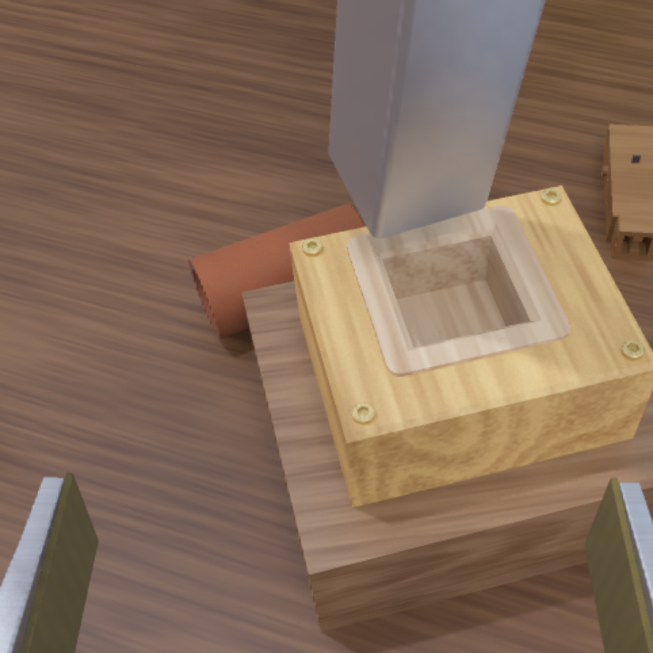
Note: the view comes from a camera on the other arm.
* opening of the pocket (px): x=454, y=284
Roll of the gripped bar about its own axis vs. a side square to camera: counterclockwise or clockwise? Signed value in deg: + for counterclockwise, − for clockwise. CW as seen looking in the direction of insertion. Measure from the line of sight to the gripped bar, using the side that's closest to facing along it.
32
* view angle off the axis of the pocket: 41°
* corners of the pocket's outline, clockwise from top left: x=381, y=253, x=491, y=230, x=531, y=315, x=413, y=342
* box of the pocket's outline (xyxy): [381, 230, 531, 342]
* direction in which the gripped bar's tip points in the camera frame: [-0.08, 0.48, 0.87]
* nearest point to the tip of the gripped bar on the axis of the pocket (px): x=459, y=214
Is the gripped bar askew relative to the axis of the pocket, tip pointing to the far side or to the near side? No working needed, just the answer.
far side
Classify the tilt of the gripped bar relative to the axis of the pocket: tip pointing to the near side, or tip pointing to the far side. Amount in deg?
5° to the far side
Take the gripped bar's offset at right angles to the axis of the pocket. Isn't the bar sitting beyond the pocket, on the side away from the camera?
Yes
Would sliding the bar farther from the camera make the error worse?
Yes
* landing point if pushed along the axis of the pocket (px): x=405, y=248
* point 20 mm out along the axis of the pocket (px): x=458, y=228
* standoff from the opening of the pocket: 24.7 mm
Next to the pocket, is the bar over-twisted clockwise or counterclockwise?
counterclockwise
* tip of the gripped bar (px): x=406, y=177
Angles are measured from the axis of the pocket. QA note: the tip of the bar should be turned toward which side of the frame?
Right
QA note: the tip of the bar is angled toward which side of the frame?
Left
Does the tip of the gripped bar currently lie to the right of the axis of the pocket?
no
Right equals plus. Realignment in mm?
12.9 mm
